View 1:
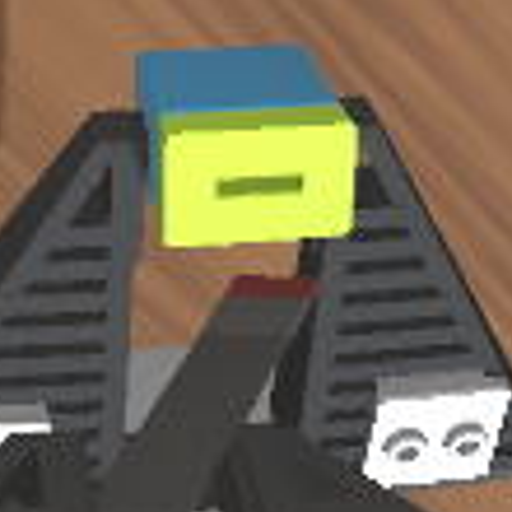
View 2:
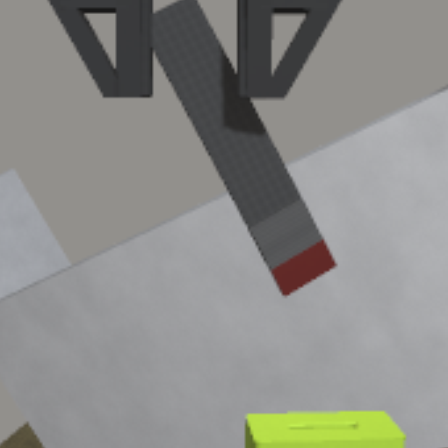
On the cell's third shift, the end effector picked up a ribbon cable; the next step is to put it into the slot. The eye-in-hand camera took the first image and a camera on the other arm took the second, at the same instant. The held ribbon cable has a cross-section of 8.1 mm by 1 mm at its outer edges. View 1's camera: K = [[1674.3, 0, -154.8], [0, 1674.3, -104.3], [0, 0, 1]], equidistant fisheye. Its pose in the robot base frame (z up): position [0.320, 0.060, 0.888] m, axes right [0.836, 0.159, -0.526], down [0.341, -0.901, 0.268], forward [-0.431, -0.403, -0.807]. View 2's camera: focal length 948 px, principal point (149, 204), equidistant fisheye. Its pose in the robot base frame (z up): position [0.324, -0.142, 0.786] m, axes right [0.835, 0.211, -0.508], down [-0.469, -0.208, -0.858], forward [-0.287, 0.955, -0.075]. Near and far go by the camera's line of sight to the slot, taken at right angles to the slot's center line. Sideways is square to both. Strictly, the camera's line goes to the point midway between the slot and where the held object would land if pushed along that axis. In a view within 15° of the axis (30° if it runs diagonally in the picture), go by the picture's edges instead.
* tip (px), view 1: (278, 280)
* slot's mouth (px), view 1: (260, 186)
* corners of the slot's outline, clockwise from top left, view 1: (217, 180), (303, 174), (302, 191), (217, 197)
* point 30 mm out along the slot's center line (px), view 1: (330, 334)
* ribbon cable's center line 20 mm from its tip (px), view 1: (209, 396)
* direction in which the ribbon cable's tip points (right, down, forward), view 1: [0.49, -0.28, 0.82]
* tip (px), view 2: (310, 280)
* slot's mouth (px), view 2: (323, 425)
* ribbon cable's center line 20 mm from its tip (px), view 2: (238, 144)
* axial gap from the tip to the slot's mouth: 0.0197 m
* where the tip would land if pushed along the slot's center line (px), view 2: (305, 426)
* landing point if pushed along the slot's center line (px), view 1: (237, 188)
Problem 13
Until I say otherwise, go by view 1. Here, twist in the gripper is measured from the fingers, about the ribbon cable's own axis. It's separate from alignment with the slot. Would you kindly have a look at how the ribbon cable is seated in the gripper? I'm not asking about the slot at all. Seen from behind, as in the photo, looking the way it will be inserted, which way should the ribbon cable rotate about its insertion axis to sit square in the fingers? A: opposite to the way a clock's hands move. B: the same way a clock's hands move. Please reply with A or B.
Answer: B
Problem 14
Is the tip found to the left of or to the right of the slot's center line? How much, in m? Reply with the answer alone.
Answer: 0.0022 m left
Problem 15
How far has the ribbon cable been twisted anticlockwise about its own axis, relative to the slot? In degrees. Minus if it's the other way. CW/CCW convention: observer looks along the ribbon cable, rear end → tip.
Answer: 10
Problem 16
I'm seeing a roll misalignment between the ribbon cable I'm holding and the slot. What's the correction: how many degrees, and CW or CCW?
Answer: 10° CW
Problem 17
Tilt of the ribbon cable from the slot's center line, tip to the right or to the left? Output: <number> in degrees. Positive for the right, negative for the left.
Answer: 26
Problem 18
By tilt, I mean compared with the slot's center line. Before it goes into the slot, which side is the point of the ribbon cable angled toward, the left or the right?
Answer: It's angled toward the right.
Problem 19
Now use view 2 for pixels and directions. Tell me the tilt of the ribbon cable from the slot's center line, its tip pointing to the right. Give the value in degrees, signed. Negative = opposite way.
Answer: 27
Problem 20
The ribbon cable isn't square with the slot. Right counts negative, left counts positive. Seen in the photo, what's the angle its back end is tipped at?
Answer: 27°
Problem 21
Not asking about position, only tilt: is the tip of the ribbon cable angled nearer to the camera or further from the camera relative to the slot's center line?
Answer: further
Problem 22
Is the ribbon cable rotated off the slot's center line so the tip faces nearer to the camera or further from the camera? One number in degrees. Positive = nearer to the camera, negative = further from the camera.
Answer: -7
